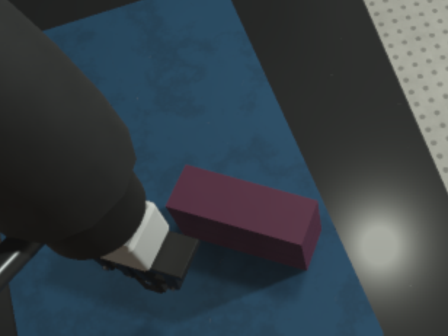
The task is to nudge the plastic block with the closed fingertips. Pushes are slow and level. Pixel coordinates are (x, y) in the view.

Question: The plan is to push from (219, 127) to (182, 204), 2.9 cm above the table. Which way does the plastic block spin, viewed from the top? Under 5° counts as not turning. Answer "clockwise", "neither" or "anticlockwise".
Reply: anticlockwise
